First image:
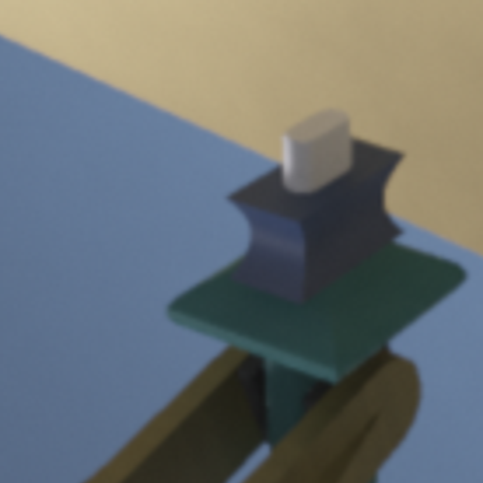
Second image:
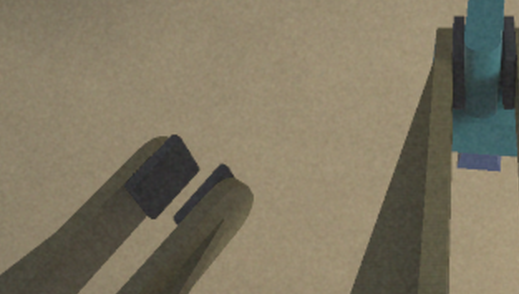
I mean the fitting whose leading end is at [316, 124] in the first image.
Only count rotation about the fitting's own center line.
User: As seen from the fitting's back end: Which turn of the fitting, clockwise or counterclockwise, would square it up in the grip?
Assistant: counterclockwise
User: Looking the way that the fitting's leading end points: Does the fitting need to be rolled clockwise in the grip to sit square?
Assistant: no
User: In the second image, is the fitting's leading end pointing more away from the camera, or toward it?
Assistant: away
